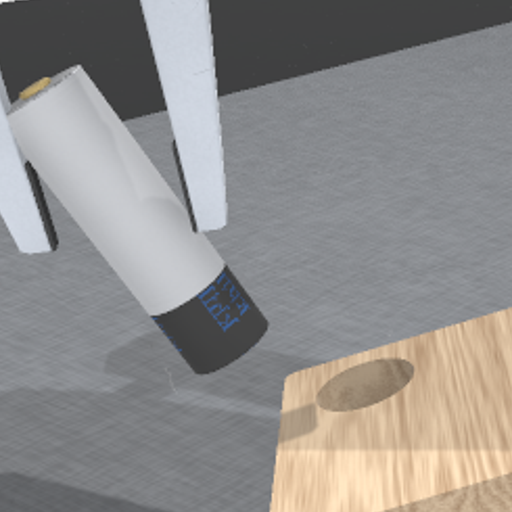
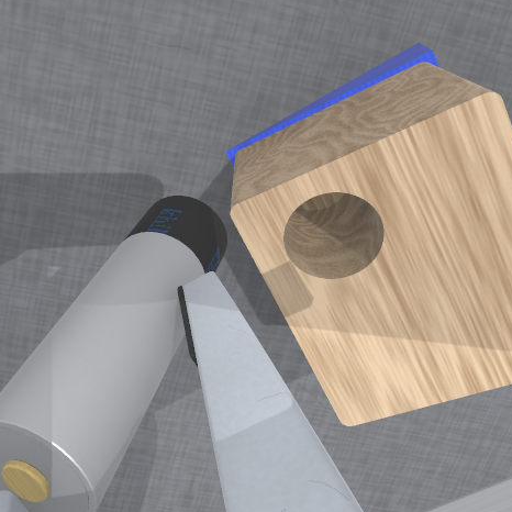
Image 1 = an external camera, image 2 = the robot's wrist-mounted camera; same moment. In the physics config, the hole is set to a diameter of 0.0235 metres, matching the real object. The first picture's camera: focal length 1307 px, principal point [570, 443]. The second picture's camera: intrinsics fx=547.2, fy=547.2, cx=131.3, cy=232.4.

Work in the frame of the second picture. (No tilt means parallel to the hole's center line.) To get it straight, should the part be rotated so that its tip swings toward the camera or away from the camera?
Away from the camera

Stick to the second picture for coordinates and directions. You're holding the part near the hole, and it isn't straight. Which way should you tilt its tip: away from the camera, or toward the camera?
away

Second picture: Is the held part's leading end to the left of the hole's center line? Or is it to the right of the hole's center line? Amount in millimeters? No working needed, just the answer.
left, 35.0 mm

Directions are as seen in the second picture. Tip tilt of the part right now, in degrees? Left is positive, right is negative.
-12.6°

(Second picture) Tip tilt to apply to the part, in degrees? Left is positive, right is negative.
+12.6°

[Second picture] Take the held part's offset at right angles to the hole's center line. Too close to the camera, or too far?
Too close.

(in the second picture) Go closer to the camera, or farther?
Farther.
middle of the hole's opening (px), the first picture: [365, 384]
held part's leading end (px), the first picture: [232, 347]
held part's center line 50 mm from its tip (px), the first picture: [97, 170]
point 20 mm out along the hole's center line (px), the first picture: [335, 306]
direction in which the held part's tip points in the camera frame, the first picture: [0.47, 0.74, 0.48]
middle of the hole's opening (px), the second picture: [332, 237]
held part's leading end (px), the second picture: [184, 234]
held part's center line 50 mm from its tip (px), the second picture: [91, 378]
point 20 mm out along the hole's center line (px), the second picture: [345, 275]
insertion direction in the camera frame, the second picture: [0.19, -0.41, 0.89]
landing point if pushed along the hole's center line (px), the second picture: [189, 218]
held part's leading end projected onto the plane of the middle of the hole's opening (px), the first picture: [247, 383]
